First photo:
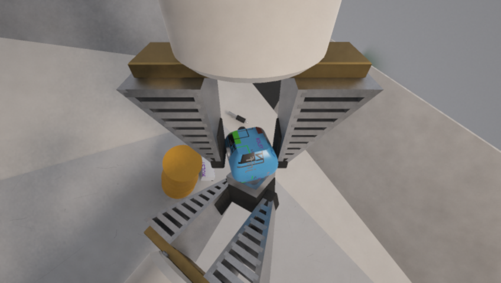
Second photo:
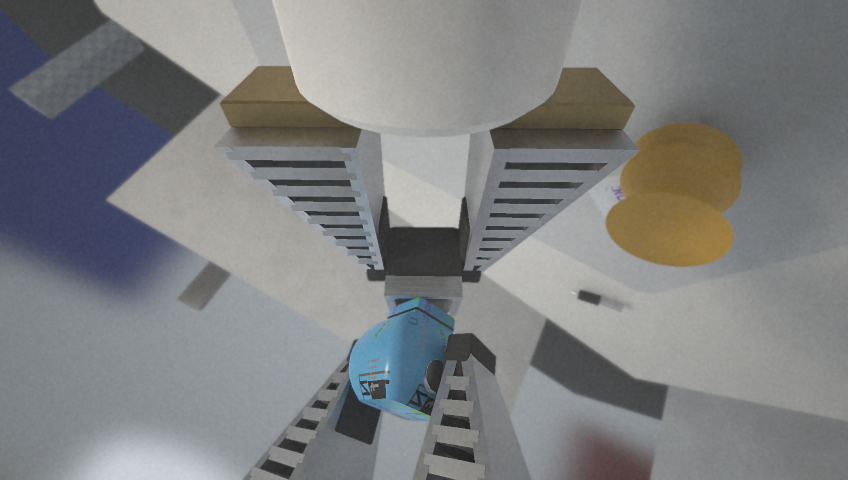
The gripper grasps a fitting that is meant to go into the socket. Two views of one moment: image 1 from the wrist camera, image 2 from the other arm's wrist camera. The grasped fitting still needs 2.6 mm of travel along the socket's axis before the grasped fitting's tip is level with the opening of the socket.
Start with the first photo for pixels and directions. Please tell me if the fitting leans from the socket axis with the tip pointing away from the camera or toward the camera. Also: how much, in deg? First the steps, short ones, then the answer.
If it were straight, the fitting would be seen about 51° from end-on
It's seen about 34° from end-on
Its rear end leans 51 - 34 = 17° toward the camera, so its tip points away from the camera
Answer: 17° away
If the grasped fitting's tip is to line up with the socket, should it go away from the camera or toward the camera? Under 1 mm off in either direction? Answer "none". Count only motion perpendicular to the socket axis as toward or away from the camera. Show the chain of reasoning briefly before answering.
The first photo: tip at (249, 170), socket at (251, 172)
The second photo: tip at (422, 313), socket at (423, 307)
Let g be the gap along the axis, d the offset away from the first photo's camera, and s the offset to the right in the first photo
s ≈ -0.9 mm
In the first photo it looks 1.0 mm out along the axis: 0.77 g + 0.64 d = 1.0
In the second photo it looks -0.2 mm across the axis (right is positive): 0.61 d - 0.79 s = -0.2
Solving: g = 2.5 mm, d = -1.5 mm
Answer: away
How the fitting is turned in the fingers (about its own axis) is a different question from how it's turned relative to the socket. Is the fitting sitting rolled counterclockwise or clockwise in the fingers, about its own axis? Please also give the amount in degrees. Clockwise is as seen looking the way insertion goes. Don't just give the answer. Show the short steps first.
Across its tip, its midline runs from (238, 173) to (260, 168)
Square in the fingers, that would run from (238, 170) to (261, 170)
So it's rolled about 15° counterclockwise
Answer: 15° counterclockwise
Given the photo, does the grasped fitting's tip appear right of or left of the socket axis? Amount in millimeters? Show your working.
Tip at (249, 170), socket at (251, 172)
Gap along the axis ≈ 2.6 mm
Pushed straight in, it lands at (250, 173)
Its miss has a component of 1.3 px left
Scale that way ≈ 1.39 px/mm
Offset = 1.3 / 1.39 = 0.9 mm
Answer: 0.9 mm left
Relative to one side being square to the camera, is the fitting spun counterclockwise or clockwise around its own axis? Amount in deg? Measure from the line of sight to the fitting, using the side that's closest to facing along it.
16° counterclockwise
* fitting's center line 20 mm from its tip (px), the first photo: (249, 152)
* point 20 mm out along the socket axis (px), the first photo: (249, 148)
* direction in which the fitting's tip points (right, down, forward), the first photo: [0.00, 0.68, 0.73]
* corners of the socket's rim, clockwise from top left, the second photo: (394, 298), (452, 299), (448, 314), (398, 313)
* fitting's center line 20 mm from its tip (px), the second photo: (408, 370)
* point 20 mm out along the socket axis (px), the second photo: (422, 366)
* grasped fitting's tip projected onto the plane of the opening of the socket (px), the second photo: (422, 305)
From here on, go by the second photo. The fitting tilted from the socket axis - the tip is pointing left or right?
right
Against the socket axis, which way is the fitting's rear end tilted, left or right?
left
